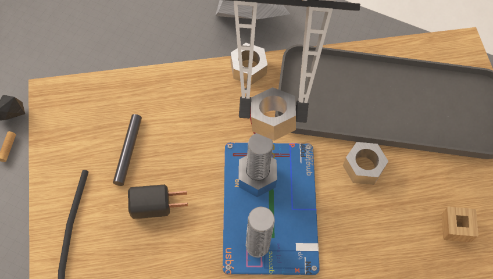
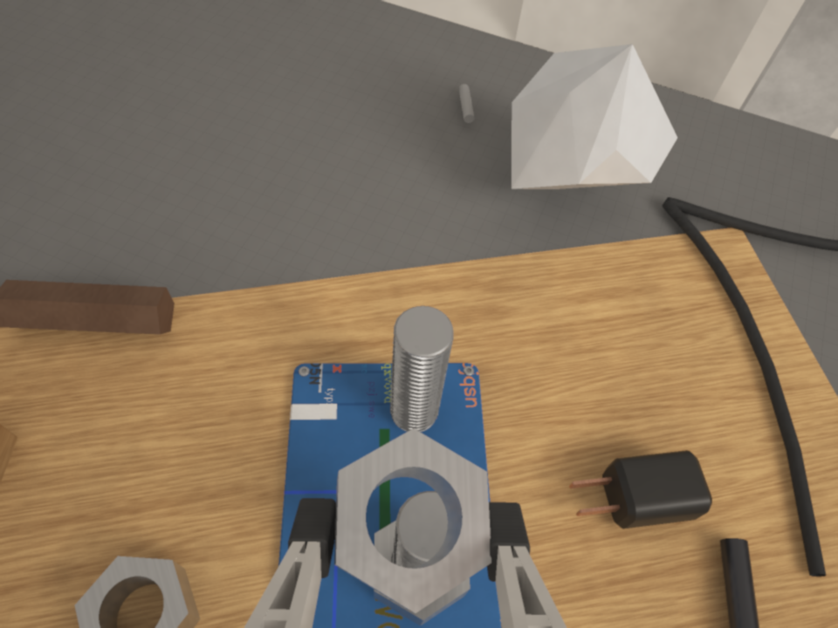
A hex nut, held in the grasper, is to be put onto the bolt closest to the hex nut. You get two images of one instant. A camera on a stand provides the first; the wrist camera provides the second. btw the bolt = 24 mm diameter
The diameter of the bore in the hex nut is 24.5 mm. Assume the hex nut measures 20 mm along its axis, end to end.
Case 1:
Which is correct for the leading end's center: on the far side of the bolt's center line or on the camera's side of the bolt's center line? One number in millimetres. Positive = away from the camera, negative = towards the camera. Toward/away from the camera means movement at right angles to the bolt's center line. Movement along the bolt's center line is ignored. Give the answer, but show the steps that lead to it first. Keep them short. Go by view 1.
View 1: leading end at (273, 121), bolt at (260, 143)
View 2: leading end at (404, 521), bolt at (431, 525)
Let g be the gap along the axis, d the offset away from view 1's camera, and s the offset to the right in view 1
s ≈ 9.4 mm
In view 1 it looks 20.9 mm out along the axis: 0.45 g + 0.89 d - 0.02 s = 20.9
In view 2 it looks -1.4 mm out along the axis: 0.24 g - 0.95 d - 0.2 s = -1.4
Solving: g = 31.9 mm, d = 7.6 mm
Answer: 7.6
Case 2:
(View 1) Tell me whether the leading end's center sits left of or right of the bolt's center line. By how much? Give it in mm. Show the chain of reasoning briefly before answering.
Leading end at (273, 121), bolt at (260, 143)
Gap along the axis ≈ 31.5 mm
Pushed straight on, it lands at (271, 137)
Its miss has a component of 10.0 px right
Scale that way ≈ 1.07 px/mm
Offset = 10.0 / 1.07 = 9.3 mm
Answer: Right, 9.3 mm
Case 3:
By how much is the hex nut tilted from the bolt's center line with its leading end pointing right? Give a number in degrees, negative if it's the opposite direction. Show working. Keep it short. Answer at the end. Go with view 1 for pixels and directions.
Leading end at (273, 121)
20 mm back along its center line: (273, 106)
If it were straight, that would be at (275, 109)
The difference has a component of 2.4 px left
At about 1.16 px/mm, that's 2.4 / 1.16 = 2.1 mm
Its top leans asin(2.1 / 20) = 6° that way, so its leading end points right
Answer: 6
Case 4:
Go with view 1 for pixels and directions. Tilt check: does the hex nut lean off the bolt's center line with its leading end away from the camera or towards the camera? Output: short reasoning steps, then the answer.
If it were straight, the hex nut would be seen about 29° from end-on
It's seen about 39° from end-on
Its top leans 39 - 29 = 10° away from the camera, so its leading end points towards the camera
Answer: Towards
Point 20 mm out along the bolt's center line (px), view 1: (261, 133)
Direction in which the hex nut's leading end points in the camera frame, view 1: [0.06, 0.60, 0.79]
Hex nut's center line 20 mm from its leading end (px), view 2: (414, 516)
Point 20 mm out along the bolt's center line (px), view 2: (436, 508)
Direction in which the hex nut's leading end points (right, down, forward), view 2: [-0.14, 0.35, 0.93]
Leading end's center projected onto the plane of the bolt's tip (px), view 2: (401, 545)
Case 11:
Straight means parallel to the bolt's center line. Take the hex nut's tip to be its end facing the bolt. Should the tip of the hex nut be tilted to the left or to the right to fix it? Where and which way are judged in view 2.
The tip should be tilted to the right.
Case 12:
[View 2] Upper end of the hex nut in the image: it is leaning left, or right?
right
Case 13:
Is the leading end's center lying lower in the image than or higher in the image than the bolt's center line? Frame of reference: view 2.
Lower
